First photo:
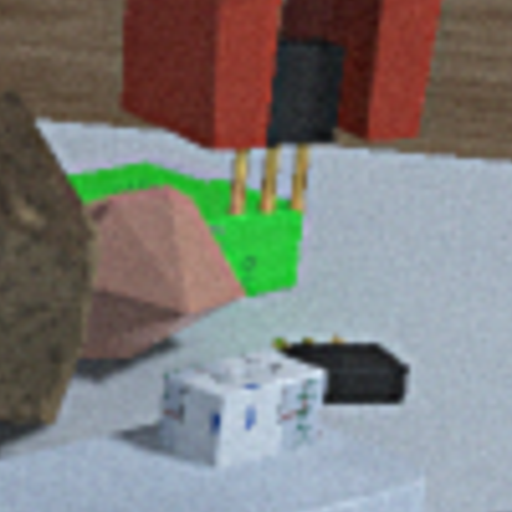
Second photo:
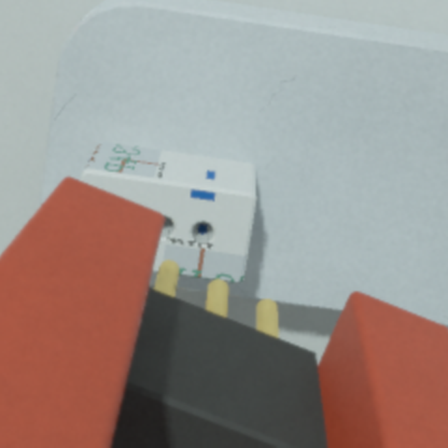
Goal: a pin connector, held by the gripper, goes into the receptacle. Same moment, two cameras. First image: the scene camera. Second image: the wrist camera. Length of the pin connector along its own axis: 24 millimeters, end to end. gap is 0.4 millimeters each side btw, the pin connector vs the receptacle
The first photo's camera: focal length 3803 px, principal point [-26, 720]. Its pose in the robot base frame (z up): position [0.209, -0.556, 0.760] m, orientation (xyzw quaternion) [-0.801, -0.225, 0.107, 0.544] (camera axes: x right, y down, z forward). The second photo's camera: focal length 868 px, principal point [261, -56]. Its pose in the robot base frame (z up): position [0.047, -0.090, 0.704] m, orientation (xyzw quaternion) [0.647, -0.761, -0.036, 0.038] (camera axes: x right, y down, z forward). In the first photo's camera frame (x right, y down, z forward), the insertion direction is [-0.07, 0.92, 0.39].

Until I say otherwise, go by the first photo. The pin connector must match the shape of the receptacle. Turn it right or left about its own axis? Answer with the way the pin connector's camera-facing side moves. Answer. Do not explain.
Right
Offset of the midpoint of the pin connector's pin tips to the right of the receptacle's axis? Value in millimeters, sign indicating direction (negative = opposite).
+0.5
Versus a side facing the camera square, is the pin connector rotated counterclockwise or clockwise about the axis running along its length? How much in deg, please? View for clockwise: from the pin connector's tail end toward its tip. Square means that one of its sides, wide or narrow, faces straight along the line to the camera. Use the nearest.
Unclear from this view: somewhere between 27° counterclockwise and 55° counterclockwise. I'd look again from closer, or from another side.
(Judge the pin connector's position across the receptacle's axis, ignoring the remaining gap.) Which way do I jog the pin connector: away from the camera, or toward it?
away
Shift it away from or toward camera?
Away
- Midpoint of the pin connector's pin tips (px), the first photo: [266, 211]
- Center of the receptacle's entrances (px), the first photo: [245, 372]
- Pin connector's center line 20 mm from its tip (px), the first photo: [281, 69]
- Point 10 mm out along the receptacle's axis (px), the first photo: [252, 305]
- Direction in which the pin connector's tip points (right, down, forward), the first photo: [-0.08, 0.92, 0.38]
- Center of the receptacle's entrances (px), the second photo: [163, 228]
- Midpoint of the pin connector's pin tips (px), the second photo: [218, 289]
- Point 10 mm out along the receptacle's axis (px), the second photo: [154, 265]
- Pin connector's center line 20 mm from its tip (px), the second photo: [207, 425]
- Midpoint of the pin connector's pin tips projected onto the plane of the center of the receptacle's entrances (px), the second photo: [226, 184]
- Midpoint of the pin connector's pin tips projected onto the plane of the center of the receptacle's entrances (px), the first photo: [247, 392]
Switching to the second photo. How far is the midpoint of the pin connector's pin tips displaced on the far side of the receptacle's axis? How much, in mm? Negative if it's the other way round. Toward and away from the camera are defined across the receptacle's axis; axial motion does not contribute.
-6.9
